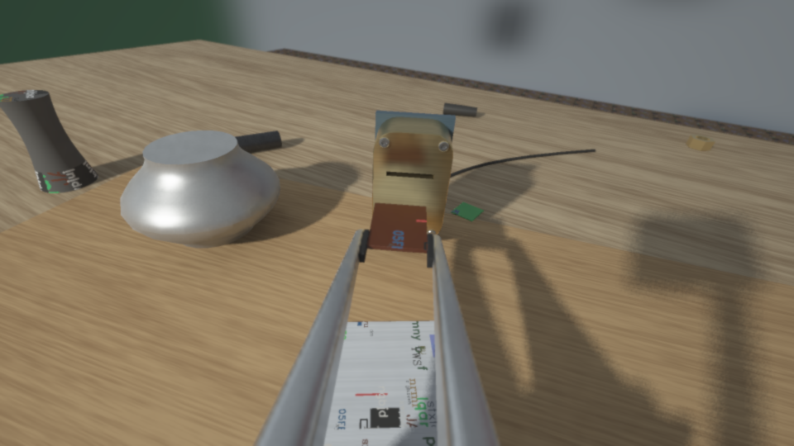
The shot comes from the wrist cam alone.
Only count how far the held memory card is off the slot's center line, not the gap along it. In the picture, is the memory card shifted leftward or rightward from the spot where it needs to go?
It's shifted leftward.
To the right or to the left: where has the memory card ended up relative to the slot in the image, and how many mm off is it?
To the left, 3.7 mm
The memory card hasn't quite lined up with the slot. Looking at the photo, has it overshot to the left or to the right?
It has overshot to the left.
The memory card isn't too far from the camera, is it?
Yes, it is.
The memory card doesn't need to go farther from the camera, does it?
No, it doesn't.
